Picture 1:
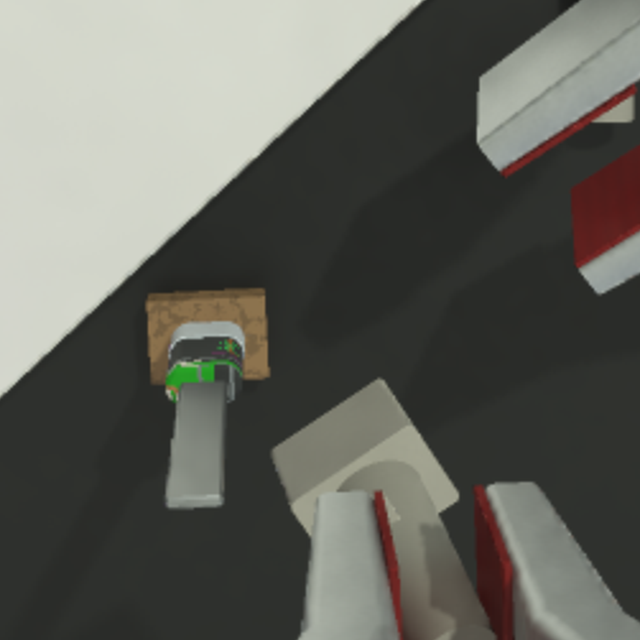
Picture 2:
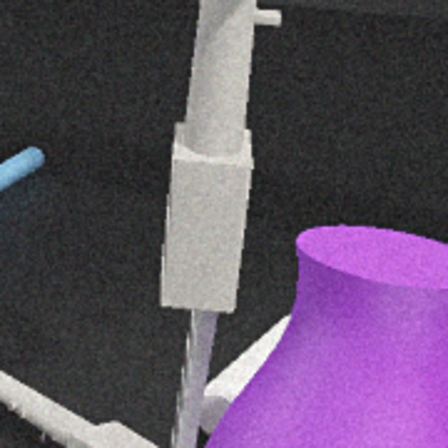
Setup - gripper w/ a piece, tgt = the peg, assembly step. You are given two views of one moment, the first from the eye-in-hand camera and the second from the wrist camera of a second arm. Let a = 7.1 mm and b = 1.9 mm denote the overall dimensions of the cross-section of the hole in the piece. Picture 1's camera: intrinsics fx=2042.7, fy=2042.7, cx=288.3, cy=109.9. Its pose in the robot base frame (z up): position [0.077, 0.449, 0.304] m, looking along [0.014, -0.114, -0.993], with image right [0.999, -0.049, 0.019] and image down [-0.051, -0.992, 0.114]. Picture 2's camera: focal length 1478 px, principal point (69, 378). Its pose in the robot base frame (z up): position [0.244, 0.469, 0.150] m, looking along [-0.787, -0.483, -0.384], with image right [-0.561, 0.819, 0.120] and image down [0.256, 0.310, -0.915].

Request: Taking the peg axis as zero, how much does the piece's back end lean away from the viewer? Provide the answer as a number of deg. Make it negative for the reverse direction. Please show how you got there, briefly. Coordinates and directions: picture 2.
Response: If it were straight, the piece would be seen about 72° from end-on
It's seen about 67° from end-on
Its back end leans 72 - 67 = 5° toward the viewer, so its leading end points away from the viewer
Answer: -5
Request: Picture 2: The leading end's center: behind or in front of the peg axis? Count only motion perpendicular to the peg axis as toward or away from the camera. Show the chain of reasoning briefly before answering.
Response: Picture 2: leading end at (196, 287), peg at (209, 283)
Picture 1: leading end at (347, 447), peg at (193, 502)
Let g be the gap along the axis, d the offset away from picture 2's camera, and s the offset to the right in picture 2
s ≈ -1.6 mm
In picture 2 it looks -0.8 mm out along the axis: 0.95 g + 0.31 d = -0.8
In picture 1 it looks 15.9 mm across the axis (right is positive): -0.82 d - 0.57 s = 15.9
Solving: g = 5.1 mm, d = -18.3 mm
Answer: In front
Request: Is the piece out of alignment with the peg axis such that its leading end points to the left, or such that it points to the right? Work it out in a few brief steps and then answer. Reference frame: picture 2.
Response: Leading end at (196, 287)
30 mm back along its center line: (222, 54)
If it were straight, that would be at (235, 51)
The difference has a component of 11.8 px to the left
At about 8.48 px/mm, that's 11.8 / 8.48 = 1.4 mm
Its back end leans asin(1.4 / 30) = 3° that way, so its leading end points to the right
Answer: Right
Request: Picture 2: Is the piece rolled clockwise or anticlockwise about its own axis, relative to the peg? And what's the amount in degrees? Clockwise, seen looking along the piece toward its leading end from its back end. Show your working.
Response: Across its leading end, its midline runs from (160, 284) to (233, 291)
Matched to the peg, that would run from (165, 277) to (228, 298)
So it's rolled about 30° anticlockwise
Answer: 30° anticlockwise
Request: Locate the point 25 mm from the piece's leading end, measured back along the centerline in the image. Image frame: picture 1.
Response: (385, 520)
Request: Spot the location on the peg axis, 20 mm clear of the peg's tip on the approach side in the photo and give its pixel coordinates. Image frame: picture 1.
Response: (188, 563)
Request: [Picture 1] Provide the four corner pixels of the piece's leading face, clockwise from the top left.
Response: (268, 450), (380, 375), (426, 445), (314, 519)
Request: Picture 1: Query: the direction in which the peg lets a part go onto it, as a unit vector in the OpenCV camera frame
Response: [-0.02, -0.11, 0.99]
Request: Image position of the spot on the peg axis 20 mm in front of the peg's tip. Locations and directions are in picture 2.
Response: (233, 143)
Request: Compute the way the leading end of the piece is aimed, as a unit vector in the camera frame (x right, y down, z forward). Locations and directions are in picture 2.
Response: [-0.06, 0.89, 0.46]
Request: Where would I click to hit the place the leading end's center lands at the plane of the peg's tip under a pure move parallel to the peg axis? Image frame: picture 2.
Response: (190, 325)
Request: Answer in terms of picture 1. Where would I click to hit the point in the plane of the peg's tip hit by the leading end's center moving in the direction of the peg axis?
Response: (345, 434)
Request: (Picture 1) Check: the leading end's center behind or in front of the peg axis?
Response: In front
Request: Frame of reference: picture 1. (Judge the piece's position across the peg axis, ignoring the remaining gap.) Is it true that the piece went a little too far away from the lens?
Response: No
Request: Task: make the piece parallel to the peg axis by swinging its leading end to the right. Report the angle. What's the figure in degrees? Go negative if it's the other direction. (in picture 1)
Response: 5
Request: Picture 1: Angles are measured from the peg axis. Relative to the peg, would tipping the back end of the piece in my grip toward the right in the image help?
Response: No
